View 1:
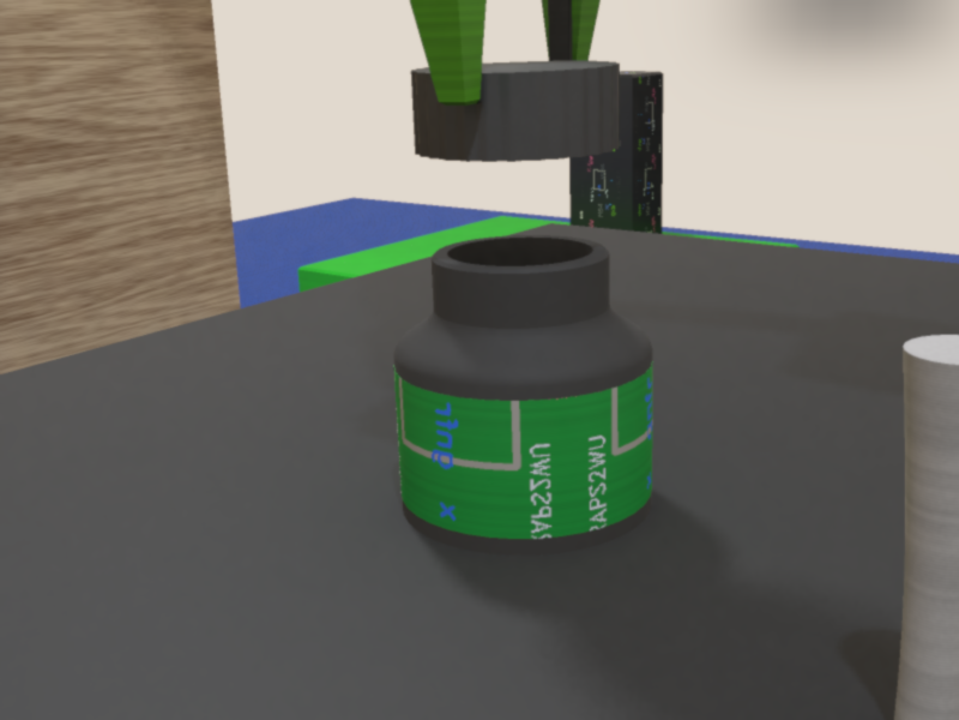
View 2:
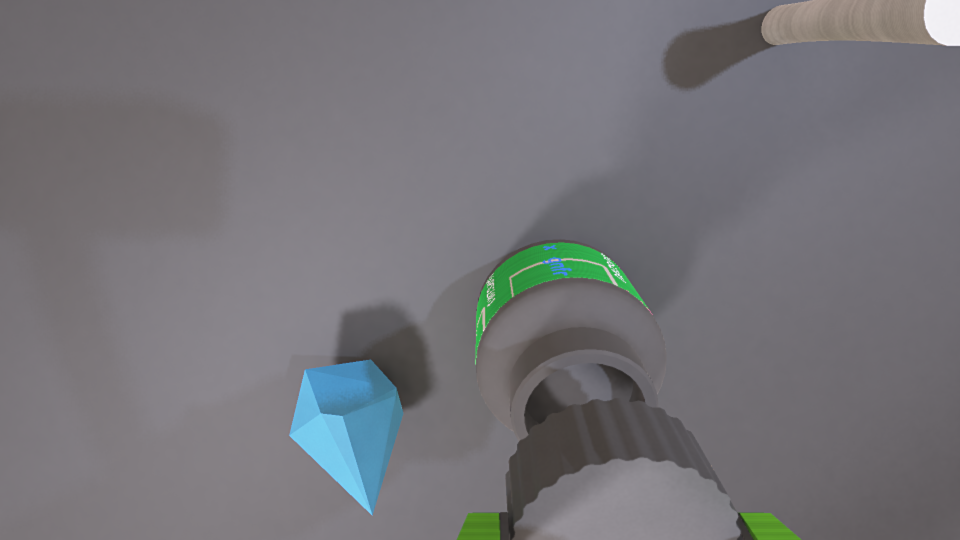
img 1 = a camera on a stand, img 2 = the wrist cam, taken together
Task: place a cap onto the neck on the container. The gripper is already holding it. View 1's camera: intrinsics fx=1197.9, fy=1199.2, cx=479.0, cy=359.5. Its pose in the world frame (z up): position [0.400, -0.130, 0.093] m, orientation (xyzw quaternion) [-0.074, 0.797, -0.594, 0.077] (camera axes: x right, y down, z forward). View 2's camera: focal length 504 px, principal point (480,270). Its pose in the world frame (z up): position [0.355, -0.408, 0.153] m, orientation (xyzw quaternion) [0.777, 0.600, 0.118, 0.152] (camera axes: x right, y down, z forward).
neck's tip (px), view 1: (519,251)
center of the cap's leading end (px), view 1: (516,148)
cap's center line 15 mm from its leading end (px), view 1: (515,81)
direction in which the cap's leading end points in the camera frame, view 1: [0.04, 0.96, 0.28]
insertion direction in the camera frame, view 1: [0.03, 0.96, 0.28]
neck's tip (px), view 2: (584,415)
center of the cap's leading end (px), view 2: (603,479)
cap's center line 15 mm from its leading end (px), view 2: (619,533)
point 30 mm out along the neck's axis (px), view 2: (610,500)
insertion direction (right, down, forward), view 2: [0.00, -0.38, 0.93]
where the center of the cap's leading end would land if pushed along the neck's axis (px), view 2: (584,415)
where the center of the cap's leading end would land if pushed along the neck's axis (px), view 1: (519,250)
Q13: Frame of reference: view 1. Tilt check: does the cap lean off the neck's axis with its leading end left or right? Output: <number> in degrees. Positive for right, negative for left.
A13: 0
